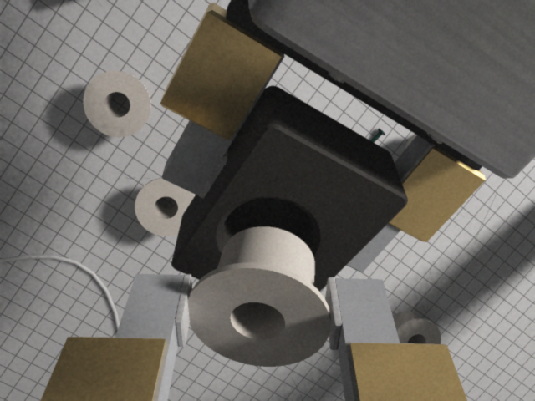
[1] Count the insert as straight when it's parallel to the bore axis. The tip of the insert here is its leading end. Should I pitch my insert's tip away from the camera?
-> No.
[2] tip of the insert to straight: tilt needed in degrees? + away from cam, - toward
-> -2°
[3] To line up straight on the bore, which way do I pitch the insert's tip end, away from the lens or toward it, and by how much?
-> Toward the lens, 2°
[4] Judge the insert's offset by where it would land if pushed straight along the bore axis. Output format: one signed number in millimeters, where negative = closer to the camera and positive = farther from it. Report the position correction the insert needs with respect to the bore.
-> -3.0
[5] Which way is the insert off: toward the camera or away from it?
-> Away from the camera, 3.0 mm.
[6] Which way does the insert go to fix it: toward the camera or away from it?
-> Toward the camera, 3.0 mm.
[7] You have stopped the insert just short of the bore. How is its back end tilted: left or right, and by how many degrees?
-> Left, 7°
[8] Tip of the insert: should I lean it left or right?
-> Left.
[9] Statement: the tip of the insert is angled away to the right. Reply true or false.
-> true
